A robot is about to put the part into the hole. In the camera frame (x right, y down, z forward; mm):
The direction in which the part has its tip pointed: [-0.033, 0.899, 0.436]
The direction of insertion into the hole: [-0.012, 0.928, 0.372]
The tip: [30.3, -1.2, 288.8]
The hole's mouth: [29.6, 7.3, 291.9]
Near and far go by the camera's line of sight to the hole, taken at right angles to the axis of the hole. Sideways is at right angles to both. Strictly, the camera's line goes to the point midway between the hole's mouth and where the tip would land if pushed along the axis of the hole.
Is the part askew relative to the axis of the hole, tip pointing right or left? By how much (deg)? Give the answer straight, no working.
Left, 2°
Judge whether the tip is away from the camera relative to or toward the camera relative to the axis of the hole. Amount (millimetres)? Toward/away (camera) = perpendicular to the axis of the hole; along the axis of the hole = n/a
Away, 0.4 mm
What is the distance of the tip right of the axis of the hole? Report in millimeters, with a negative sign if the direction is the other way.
0.5
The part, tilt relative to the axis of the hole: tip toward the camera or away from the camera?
Away
